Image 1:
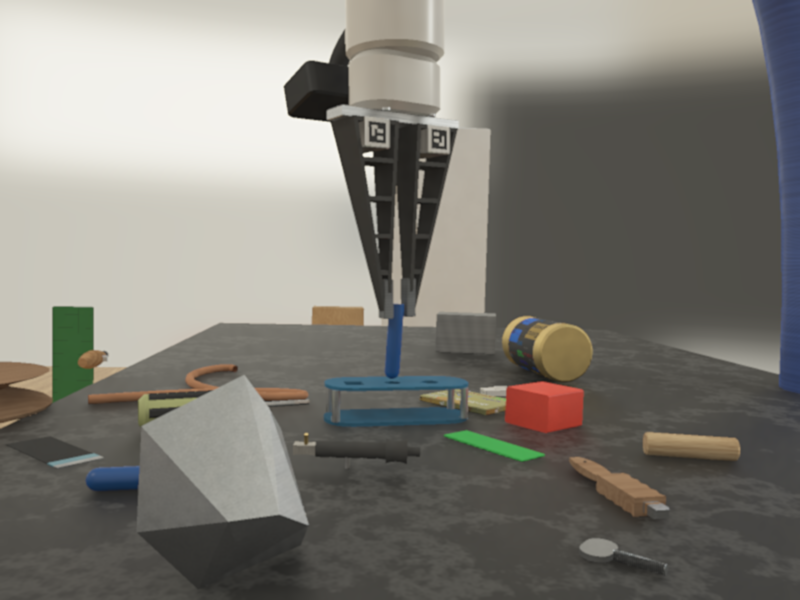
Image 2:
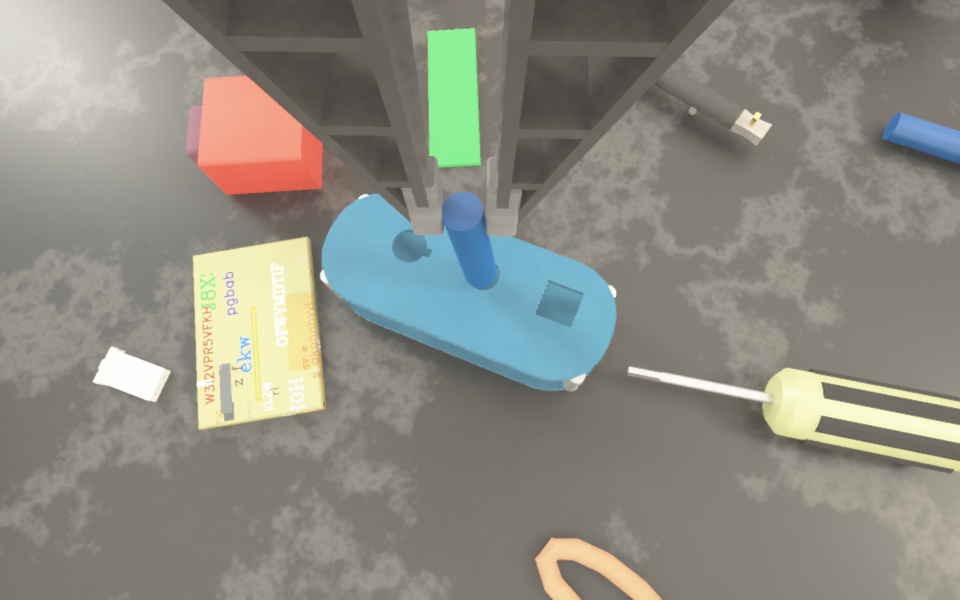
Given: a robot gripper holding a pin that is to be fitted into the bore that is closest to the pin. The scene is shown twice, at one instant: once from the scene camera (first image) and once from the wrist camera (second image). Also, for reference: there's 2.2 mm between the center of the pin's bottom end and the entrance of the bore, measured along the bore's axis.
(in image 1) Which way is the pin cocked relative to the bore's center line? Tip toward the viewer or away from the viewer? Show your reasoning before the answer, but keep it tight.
If it were straight, the pin would be seen about 80° from end-on
It's seen about 82° from end-on
Its top leans 82 - 80 = 2° away from the viewer, so its tip points toward the viewer
So: toward

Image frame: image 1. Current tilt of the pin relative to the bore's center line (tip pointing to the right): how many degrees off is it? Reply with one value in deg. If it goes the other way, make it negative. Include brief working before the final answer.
Tip at [391, 378]
30 mm back along its center line: [394, 331]
If it were straight, that would be at [392, 331]
The difference has a component of 2.0 px to the right
At about 1.57 px/mm, that's 2.0 / 1.57 = 1.3 mm
Its top leans asin(1.3 / 30) = 2° that way, so its tip points to the left
So: -2

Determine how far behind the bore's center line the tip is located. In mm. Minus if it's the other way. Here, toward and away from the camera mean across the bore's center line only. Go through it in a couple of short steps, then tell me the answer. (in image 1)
Image 1: tip at [391, 378], bore at [392, 382]
Image 2: tip at [481, 276], bore at [483, 274]
Let g be the gap along the axis, d the offset away from image 1's camera, and s the offset to the right in image 1
s ≈ -0.7 mm
In image 1 it looks 2.4 mm out along the axis: 0.98 g + 0.18 d = 2.4
In image 2 it looks -0.7 mm out along the axis: 0.32 g - 0.7 d + 0.64 s = -0.7
Solving: g = 2.2 mm, d = 1.4 mm
So: 1.4

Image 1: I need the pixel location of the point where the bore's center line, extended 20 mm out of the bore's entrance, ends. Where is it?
[393, 351]

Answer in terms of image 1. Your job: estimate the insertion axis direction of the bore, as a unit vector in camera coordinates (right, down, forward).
[-0.03, 1.00, 0.05]

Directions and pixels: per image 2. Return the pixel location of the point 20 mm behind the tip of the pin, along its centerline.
[474, 253]

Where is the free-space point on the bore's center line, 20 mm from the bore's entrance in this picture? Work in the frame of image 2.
[480, 251]

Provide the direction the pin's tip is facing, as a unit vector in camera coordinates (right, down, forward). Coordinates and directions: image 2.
[0.10, 0.27, 0.96]

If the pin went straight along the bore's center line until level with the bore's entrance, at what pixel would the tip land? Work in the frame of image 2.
[482, 278]

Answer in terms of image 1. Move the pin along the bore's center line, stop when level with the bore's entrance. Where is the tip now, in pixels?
[391, 382]

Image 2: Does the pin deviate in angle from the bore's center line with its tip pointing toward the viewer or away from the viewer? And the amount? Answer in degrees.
0°

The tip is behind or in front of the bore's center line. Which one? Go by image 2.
in front

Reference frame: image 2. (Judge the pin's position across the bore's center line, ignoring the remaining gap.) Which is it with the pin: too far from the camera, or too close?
Too close to the camera, 1.5 mm.
